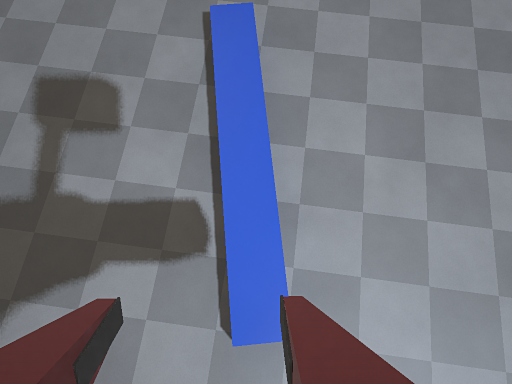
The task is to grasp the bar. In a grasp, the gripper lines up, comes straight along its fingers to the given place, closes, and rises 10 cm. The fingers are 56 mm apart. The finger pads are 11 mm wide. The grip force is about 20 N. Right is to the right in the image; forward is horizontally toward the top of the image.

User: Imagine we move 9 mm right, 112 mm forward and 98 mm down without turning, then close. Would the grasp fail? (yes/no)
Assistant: no

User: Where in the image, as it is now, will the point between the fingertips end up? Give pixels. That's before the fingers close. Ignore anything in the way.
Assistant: [240, 148]
